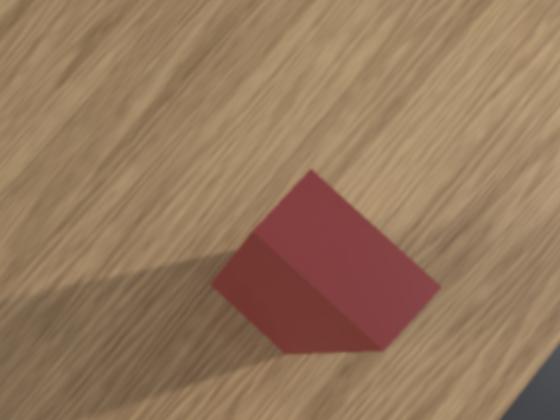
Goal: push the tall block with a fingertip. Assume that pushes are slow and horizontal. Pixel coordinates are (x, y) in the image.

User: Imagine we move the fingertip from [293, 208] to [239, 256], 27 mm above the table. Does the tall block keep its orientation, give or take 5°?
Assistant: No.
